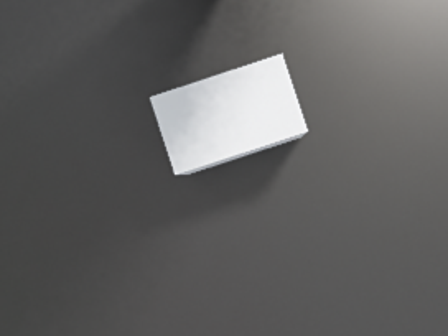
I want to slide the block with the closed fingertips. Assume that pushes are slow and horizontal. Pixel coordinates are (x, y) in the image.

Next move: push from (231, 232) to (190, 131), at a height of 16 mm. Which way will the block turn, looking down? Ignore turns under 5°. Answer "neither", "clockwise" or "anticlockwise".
clockwise
